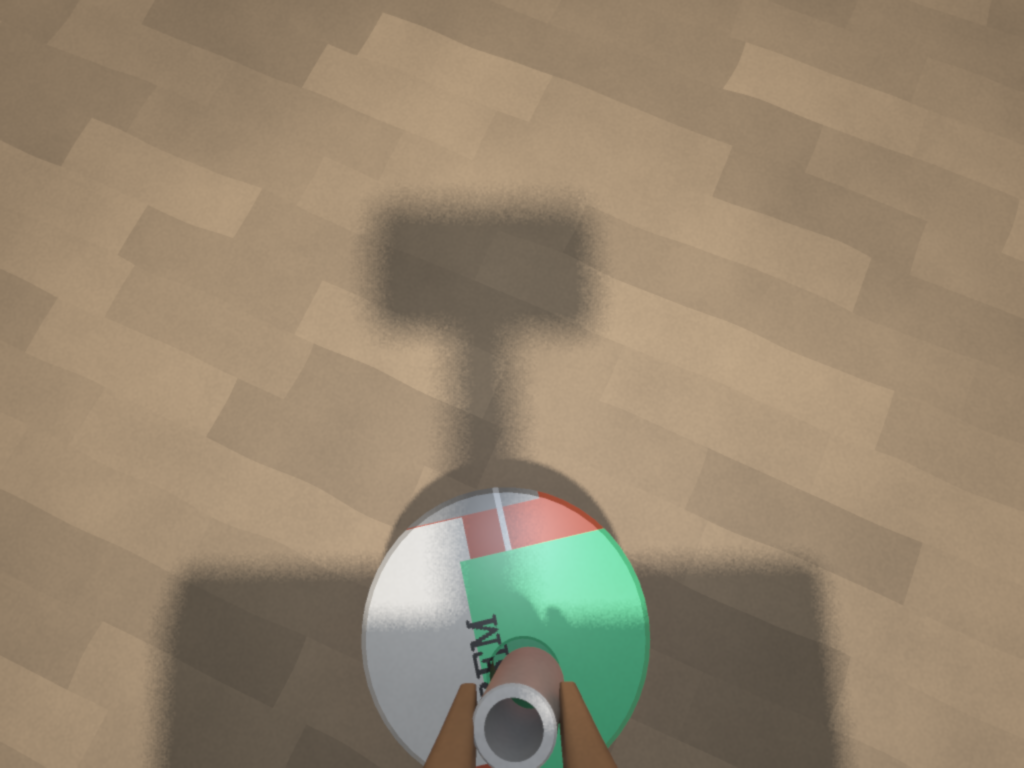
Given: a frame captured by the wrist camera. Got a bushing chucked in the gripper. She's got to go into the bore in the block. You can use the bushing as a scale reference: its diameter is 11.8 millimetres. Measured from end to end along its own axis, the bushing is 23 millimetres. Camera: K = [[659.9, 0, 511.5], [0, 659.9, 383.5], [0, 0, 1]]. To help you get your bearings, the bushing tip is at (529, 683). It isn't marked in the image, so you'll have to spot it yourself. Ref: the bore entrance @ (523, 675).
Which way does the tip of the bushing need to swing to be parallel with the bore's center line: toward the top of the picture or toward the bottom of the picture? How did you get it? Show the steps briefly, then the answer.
Tip at (529, 683)
20 mm back along its center line: (516, 721)
If it were straight, that would be at (531, 714)
The difference has a component of 7.8 px toward the bottom of the picture
At about 7.69 px/mm, that's 7.8 / 7.69 = 1.0 mm
Its back end leans asin(1.0 / 20) = 3° that way, so its tip points toward the top of the picture
Answer: down
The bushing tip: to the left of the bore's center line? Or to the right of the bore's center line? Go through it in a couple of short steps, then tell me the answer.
Tip at (529, 683), bore at (523, 675)
Gap along the axis ≈ 5.0 mm
Pushed straight in, it lands at (529, 676)
Its miss has a component of 5.6 px to the right
Scale that way ≈ 5.6 px/mm
Offset = 5.6 / 5.6 = 1.0 mm
Answer: right
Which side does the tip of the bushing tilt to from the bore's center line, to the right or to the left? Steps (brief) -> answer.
Tip at (529, 683)
20 mm back along its center line: (516, 721)
If it were straight, that would be at (531, 714)
The difference has a component of 15.2 px to the left
At about 7.07 px/mm, that's 15.2 / 7.07 = 2.1 mm
Its back end leans asin(2.1 / 20) = 6° that way, so its tip points to the right
Answer: right
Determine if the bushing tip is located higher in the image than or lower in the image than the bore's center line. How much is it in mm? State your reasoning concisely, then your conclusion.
Tip at (529, 683), bore at (523, 675)
Gap along the axis ≈ 5.0 mm
Pushed straight in, it lands at (529, 676)
Its miss has a component of 1.3 px toward the bottom of the picture
Scale that way ≈ 6.01 px/mm
Offset = 1.3 / 6.01 = 0.2 mm
Answer: 0.2 mm lower
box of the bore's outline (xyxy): [489, 639, 557, 712]
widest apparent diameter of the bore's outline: 73 px
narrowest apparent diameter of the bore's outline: 68 px
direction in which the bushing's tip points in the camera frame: [0.12, 0.17, 0.98]
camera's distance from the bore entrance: 12.9 cm
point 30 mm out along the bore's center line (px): (524, 722)
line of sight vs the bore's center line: 11°
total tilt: 7°
